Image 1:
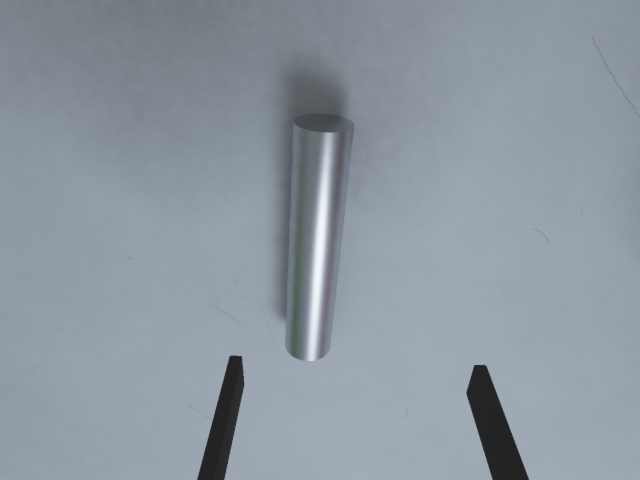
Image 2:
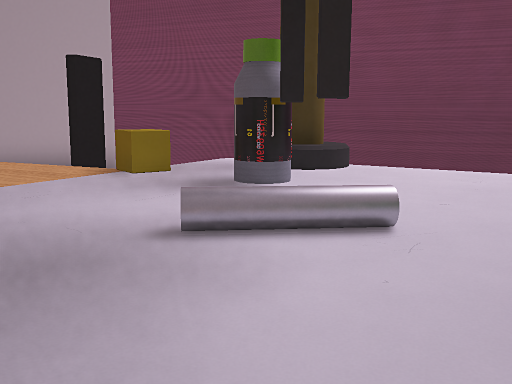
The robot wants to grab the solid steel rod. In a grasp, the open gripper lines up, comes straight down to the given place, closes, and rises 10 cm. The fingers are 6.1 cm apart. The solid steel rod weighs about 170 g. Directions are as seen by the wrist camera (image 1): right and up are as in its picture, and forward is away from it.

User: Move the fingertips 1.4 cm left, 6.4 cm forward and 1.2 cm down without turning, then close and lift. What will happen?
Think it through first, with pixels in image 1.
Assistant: Open fingertips: (235, 354) and (383, 360)
Their height above the table: 0.5 cm
Way in: clear.
Between the pads: nothing. They close 0.6 cm to the side of it.
Answer: The fingers miss it, and close on air.

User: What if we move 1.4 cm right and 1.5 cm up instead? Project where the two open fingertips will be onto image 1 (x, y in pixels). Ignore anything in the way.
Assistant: (295, 315) and (521, 323)

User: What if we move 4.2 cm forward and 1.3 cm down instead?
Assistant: (263, 371) and (431, 377)

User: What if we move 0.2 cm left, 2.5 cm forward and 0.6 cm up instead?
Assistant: (249, 327) and (436, 334)

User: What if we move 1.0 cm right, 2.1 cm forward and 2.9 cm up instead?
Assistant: (287, 260) and (480, 266)

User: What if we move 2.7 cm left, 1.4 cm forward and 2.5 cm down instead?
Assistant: (163, 439) and (365, 447)

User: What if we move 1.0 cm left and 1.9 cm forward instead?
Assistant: (221, 352) and (417, 359)

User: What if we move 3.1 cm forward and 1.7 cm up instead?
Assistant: (259, 294) and (439, 300)

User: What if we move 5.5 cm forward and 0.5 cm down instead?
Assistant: (267, 342) and (423, 348)
